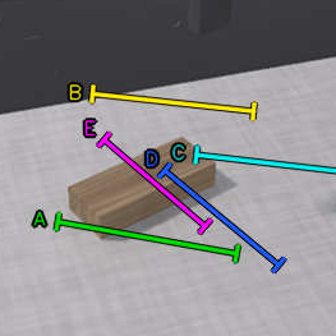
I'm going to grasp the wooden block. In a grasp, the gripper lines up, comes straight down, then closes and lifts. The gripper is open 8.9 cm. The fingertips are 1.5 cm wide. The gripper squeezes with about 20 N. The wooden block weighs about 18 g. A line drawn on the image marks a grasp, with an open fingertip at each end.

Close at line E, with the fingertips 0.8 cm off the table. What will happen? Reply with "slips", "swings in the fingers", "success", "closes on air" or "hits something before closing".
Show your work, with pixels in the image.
Open fingertips: (104, 139) and (205, 226)
Way in: clear.
The fingers overlap it by 0.7 cm from their tips.
Width at the pads: 2.8 cm
Once gripped, the pads press on it head-on.
Weight: about 18 g
Center of mass: (143, 185), 0.5 cm horizontally from the middle of where it's gripped
The pads can hold that.
Answer: success
